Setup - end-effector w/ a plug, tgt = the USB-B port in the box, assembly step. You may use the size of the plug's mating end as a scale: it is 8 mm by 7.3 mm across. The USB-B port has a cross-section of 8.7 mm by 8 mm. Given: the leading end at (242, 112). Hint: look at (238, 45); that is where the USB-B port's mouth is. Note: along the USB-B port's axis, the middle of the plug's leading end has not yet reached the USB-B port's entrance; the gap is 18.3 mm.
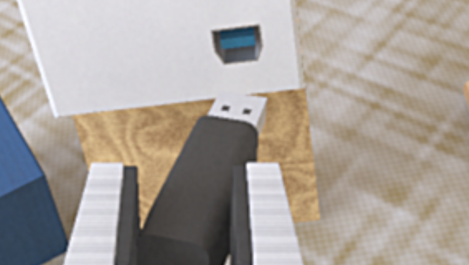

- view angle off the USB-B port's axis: 38°
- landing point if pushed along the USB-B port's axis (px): (238, 46)
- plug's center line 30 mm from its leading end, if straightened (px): (252, 259)
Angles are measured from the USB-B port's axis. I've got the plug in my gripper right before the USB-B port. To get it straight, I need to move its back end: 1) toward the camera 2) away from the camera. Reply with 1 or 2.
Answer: 2
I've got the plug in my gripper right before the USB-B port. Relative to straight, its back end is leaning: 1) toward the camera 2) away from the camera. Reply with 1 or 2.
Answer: 1
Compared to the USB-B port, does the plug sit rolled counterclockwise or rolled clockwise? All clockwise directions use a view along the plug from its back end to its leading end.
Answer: clockwise
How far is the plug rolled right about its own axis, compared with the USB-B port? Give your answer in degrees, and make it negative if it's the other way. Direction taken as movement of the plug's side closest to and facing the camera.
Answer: +9
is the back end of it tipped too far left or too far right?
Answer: left
